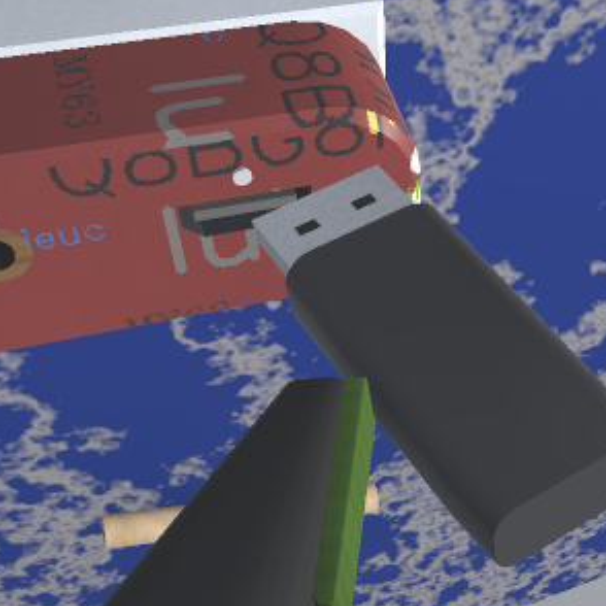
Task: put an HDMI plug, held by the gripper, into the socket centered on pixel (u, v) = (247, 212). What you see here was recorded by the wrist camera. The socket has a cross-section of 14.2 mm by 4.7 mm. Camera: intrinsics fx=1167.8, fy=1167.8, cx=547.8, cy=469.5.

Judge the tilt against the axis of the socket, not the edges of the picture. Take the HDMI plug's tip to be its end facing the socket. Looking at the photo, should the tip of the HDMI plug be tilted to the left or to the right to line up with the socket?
To the right.

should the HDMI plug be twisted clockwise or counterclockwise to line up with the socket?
clockwise

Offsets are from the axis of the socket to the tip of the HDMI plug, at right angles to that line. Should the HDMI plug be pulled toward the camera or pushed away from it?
pushed

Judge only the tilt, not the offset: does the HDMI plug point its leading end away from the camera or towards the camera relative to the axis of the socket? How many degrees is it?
Away, 1 degree

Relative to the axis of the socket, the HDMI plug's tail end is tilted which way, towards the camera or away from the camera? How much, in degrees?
Towards, 1 degree

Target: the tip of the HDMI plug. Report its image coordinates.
x=318, y=208

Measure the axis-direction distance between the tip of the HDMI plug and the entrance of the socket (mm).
10.8 mm

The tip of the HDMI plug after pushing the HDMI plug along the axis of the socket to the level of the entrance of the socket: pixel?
x=294, y=140
